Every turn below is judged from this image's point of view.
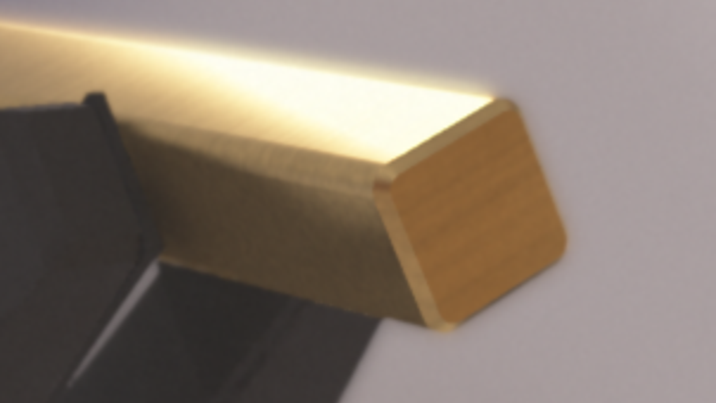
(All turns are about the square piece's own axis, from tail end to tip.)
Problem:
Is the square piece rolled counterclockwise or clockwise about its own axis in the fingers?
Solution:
counterclockwise
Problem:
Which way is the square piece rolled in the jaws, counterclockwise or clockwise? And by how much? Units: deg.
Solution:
22° counterclockwise
